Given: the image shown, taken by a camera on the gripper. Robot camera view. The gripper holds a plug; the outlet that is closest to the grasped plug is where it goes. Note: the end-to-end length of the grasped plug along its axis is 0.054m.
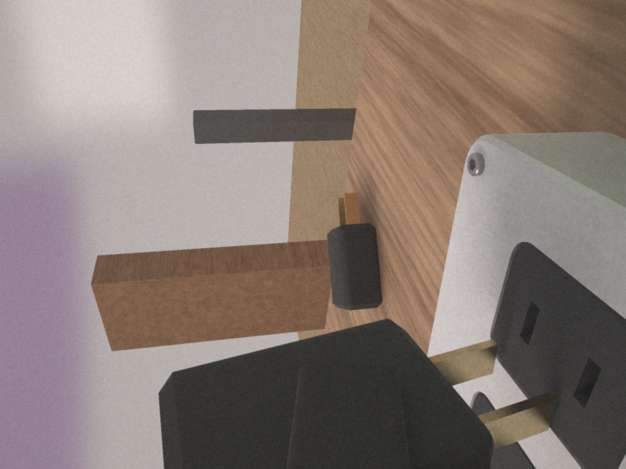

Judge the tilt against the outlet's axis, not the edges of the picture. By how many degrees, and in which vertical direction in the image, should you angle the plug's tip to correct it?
8° down
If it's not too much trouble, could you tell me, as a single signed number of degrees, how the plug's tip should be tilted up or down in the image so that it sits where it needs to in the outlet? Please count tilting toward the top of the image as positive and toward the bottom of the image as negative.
-8°
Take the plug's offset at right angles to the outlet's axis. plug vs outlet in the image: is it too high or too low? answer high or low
low
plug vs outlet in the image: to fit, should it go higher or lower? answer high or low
high
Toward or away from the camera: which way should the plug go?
Toward the camera
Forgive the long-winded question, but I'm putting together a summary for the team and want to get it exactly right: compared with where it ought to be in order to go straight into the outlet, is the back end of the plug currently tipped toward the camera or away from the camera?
Toward
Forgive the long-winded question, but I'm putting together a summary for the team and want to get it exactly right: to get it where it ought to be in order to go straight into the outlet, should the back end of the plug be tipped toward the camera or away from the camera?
Away
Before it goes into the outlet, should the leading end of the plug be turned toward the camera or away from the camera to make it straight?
toward
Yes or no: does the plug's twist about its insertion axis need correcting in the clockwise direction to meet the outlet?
Yes
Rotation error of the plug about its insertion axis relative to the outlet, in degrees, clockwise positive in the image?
-2
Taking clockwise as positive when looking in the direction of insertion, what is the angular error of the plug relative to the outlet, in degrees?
-2°
